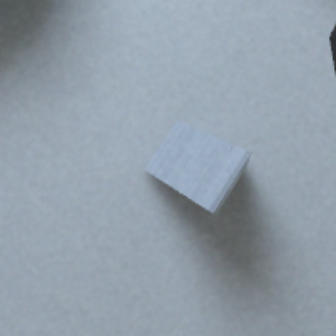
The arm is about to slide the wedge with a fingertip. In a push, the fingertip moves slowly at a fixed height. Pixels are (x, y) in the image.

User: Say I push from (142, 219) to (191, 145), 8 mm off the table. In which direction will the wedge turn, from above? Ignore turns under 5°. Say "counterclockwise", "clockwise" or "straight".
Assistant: clockwise
